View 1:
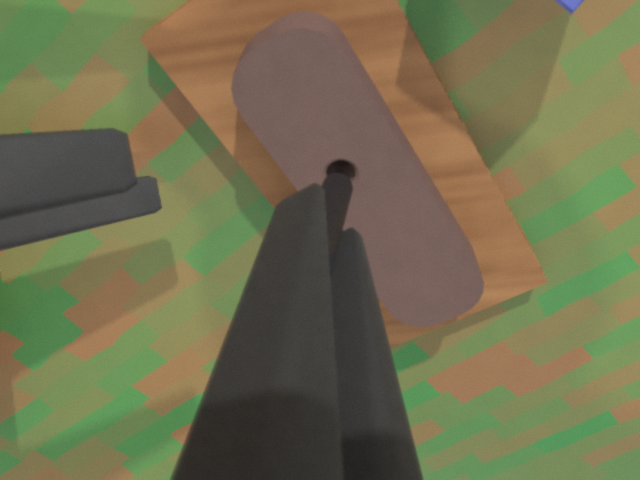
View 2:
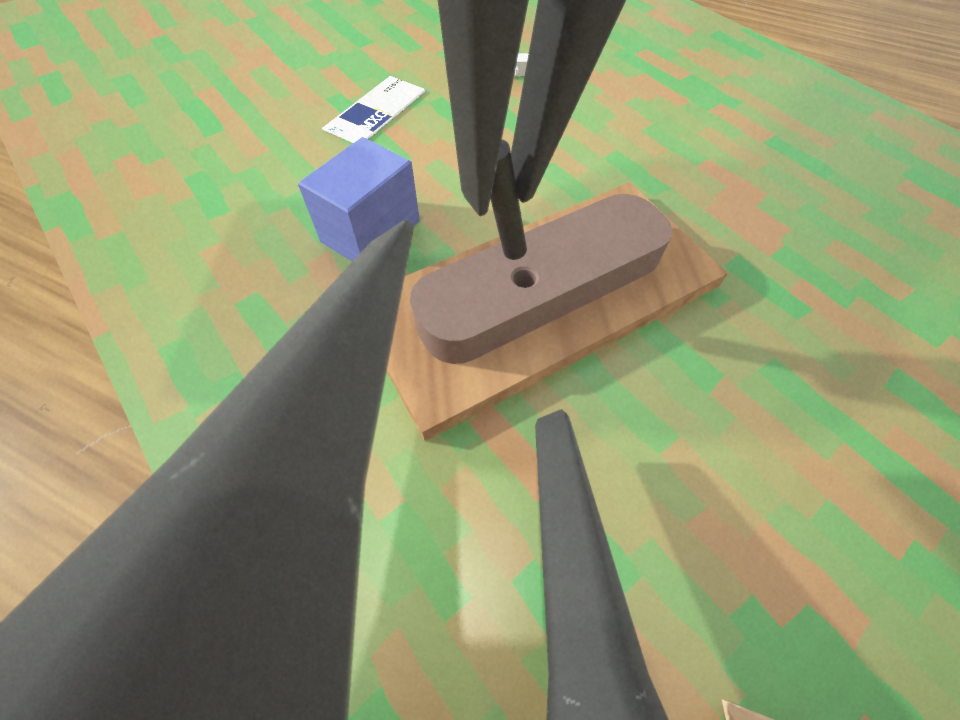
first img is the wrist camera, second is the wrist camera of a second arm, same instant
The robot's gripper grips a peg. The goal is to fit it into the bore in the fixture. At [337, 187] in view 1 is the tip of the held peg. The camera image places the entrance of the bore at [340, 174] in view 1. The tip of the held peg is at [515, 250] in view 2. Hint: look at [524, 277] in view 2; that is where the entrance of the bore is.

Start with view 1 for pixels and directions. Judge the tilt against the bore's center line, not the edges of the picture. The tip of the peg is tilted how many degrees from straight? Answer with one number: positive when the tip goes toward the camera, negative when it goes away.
-11.0°

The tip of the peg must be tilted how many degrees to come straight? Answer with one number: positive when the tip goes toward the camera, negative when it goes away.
+11.0°

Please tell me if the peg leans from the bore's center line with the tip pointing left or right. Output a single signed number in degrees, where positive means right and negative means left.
6.1

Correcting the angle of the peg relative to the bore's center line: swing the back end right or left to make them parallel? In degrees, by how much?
Right, 6.1 deg

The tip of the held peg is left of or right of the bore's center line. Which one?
Left

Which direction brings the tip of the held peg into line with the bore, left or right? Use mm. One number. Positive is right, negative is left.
0.7

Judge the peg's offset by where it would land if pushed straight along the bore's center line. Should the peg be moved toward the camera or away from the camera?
away from the camera

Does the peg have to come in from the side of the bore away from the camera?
No
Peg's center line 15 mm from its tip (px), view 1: [328, 215]
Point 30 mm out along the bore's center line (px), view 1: [341, 258]
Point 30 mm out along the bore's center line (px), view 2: [535, 190]
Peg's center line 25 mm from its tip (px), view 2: [500, 177]
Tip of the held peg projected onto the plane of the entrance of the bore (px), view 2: [512, 278]
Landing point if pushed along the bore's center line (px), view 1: [337, 160]

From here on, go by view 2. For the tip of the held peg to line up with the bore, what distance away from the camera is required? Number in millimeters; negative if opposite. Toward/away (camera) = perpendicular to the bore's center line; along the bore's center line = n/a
1.0

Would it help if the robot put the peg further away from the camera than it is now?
Yes
